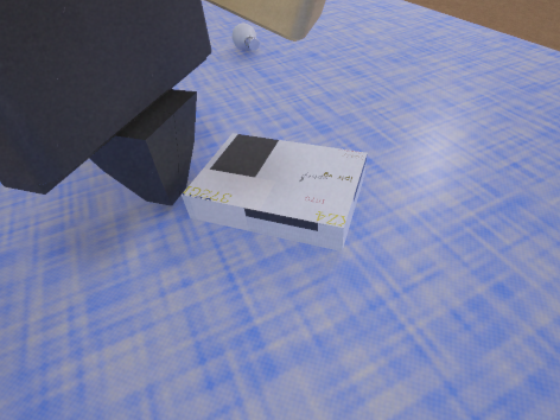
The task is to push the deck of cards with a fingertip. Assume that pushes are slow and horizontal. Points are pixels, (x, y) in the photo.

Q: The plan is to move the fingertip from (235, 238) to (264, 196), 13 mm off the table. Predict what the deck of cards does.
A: It slides along with almost no turn.

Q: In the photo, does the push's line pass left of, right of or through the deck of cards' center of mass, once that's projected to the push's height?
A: Through it

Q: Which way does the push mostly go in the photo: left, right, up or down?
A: up
